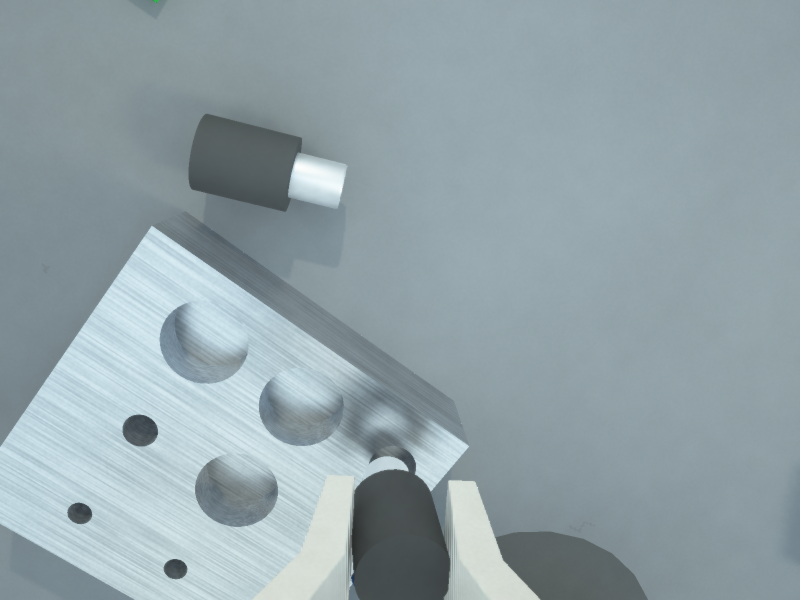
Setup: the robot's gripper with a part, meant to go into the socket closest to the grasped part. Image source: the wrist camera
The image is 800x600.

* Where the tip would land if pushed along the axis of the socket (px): (384, 460)
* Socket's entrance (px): (392, 468)
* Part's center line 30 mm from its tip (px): (399, 552)
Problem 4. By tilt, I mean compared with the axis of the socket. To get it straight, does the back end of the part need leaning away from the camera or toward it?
Toward the camera
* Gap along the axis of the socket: 8.1 mm
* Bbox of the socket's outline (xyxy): [368, 446, 416, 489]
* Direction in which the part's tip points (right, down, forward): [-0.11, -0.27, 0.96]
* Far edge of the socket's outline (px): (393, 489)
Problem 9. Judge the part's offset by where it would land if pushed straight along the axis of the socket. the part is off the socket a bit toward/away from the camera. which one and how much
toward, 2.3 mm
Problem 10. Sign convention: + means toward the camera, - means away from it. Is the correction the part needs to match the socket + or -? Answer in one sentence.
The correction is -.
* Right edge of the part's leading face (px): (408, 473)
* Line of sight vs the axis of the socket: 29 deg
